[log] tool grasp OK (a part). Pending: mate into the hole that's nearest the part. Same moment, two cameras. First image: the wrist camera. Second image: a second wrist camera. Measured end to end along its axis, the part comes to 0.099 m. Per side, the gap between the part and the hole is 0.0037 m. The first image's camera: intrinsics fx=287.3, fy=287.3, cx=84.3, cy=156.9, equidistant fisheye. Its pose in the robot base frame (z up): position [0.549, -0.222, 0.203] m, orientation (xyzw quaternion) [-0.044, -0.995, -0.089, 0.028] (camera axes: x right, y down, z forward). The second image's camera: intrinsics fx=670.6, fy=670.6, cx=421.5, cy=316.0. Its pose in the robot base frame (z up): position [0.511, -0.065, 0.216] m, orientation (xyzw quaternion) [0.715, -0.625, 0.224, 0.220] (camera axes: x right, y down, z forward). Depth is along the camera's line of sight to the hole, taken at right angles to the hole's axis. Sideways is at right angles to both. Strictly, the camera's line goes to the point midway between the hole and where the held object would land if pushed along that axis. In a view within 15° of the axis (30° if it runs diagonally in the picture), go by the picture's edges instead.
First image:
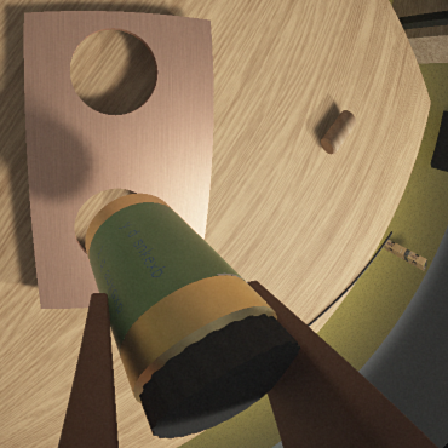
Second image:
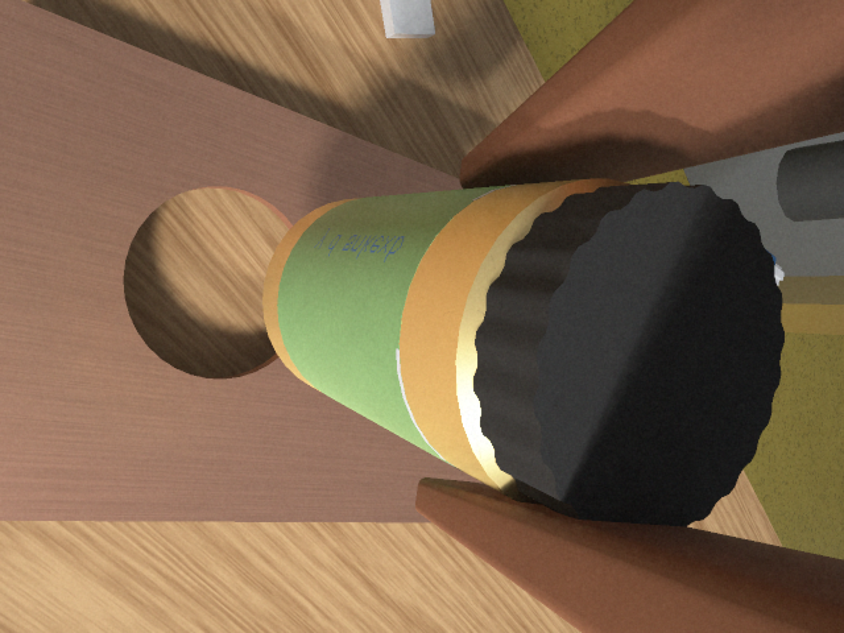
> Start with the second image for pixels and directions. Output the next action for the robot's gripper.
Tilt the part's back end 5° toward the top of the picture and 6° away from the viewer, pivoting on its leading end. Move the part 0.0038 m toward the top of the picture and 0.0162 m toward the viewer. Then push it straight in.
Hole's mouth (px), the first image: (115, 227)
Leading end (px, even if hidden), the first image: (131, 235)
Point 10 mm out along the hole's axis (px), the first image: (117, 233)
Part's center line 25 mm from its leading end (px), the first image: (148, 262)
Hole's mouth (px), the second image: (225, 283)
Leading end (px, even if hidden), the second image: (355, 298)
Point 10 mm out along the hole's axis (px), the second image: (238, 283)
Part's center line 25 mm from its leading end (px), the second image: (402, 308)
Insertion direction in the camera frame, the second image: [-0.60, -0.03, 0.80]
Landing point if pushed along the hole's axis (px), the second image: (276, 296)
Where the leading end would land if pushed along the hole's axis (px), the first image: (116, 205)
